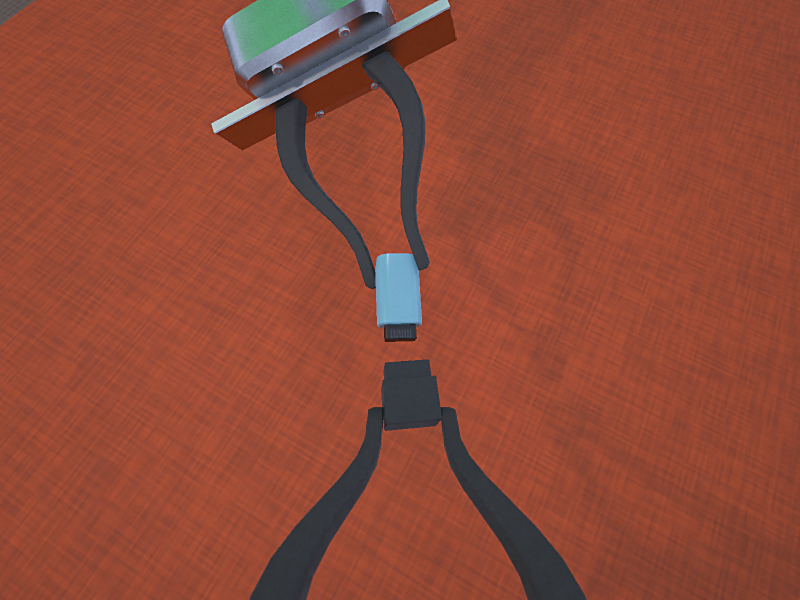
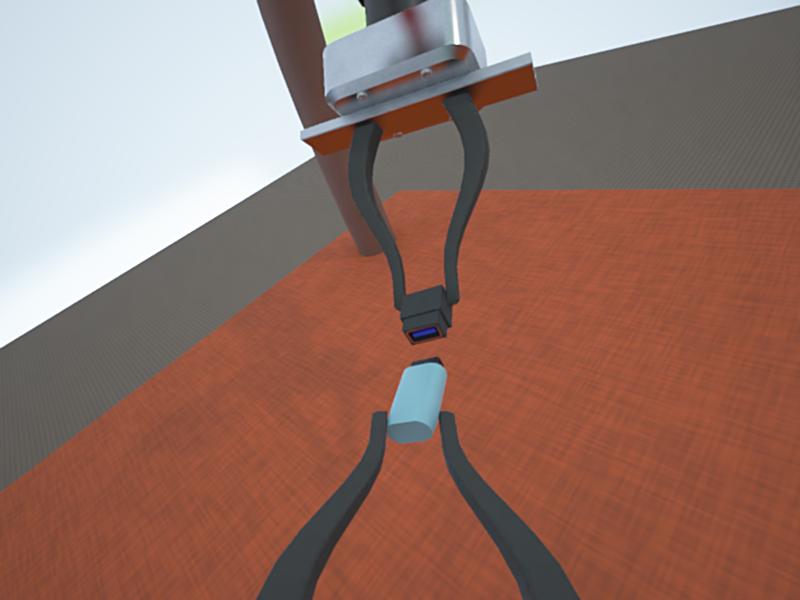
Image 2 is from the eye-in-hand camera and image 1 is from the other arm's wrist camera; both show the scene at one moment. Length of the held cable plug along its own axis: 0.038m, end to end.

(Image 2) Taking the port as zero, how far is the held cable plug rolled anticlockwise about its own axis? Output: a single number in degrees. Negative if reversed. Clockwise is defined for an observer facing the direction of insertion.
0.7

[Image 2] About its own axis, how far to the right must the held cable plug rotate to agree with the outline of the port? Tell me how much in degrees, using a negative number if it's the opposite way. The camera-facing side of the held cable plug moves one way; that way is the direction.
0.7

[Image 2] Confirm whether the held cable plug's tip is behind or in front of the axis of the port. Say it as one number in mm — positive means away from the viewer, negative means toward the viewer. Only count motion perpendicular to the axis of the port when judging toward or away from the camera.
5.1

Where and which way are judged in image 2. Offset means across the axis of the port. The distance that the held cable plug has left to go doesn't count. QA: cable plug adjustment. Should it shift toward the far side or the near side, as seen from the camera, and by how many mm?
Near side, 5.1 mm

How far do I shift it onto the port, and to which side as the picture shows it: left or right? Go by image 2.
3.1 mm to the left

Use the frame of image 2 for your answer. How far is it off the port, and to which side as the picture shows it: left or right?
3.1 mm to the right

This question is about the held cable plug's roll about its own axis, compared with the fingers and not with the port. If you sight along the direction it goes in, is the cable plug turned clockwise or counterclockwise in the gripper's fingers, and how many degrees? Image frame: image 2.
Counterclockwise, 25.5 degrees

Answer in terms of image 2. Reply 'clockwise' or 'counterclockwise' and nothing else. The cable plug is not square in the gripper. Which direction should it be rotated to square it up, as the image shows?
clockwise

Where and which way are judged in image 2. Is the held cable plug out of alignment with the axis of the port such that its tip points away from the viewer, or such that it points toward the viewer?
away

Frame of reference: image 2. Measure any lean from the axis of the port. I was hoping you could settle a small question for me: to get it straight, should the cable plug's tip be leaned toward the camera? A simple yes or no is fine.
Yes

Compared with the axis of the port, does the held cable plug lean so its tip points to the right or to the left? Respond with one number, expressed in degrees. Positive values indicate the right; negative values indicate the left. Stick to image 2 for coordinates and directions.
6.7

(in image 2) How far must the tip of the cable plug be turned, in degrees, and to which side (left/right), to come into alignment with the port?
6.7 degrees, left
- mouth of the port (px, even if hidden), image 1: (405, 364)
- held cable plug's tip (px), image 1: (400, 340)
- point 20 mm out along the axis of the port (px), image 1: (400, 319)
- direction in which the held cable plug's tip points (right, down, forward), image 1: [0.05, 0.96, -0.28]
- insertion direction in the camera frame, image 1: [0.10, 0.89, -0.44]
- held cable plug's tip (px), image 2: (427, 364)
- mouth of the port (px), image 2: (424, 334)
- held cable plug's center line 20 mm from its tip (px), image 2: (418, 397)
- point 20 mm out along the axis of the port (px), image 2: (420, 368)
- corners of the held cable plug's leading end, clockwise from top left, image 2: (410, 361), (439, 355), (444, 367), (417, 372)
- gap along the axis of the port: 13.0 mm
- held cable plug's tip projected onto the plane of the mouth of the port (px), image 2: (429, 342)
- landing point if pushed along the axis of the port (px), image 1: (403, 369)
